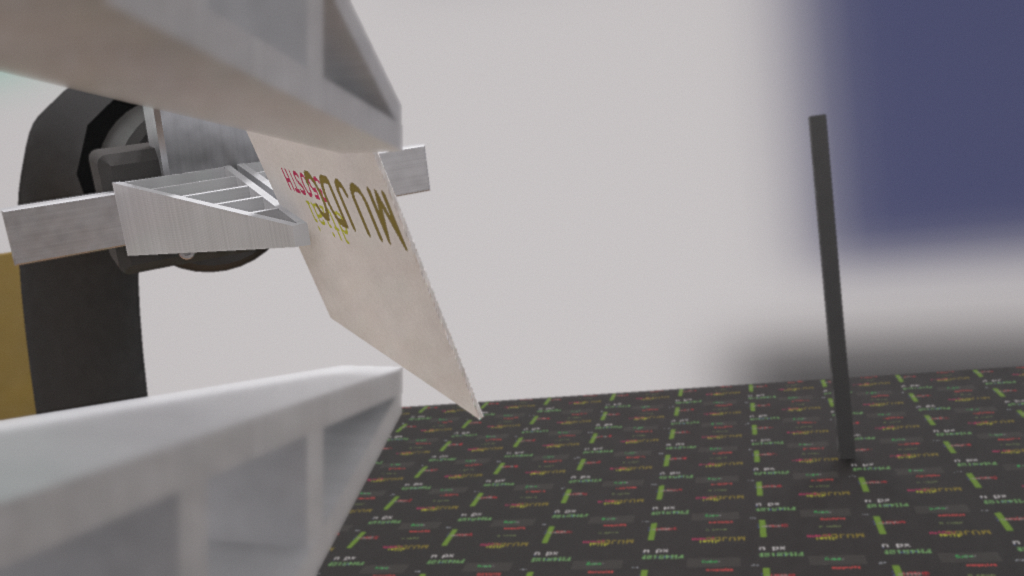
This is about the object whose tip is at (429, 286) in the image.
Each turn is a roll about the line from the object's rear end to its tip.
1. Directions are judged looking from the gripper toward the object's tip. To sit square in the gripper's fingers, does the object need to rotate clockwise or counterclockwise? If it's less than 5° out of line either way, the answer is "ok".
counterclockwise
